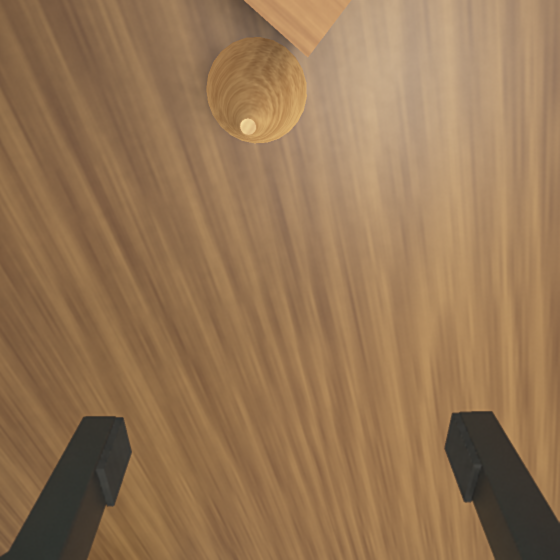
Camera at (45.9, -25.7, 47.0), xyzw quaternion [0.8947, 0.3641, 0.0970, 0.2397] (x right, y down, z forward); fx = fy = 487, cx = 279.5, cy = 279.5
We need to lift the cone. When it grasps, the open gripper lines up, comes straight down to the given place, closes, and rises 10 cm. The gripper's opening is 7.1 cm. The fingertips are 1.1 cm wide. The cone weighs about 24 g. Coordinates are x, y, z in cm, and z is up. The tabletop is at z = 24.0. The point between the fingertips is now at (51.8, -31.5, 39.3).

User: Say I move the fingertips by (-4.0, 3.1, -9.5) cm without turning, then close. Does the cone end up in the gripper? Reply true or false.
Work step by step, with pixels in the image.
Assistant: Open fingertips: (159, 114) and (368, 110)
Their height above the table: 5.9 cm
Way in: clear.
The fingers overlap it by 0.8 cm from their tips.
Width at the pads: 0.9 cm
Once gripped, the pads press on it about 15° from head-on.
Weight: about 24 g
Center of mass: (254, 100), 0.1 cm horizontally from the middle of where it's gripped
The pads can hold that.
Answer: true
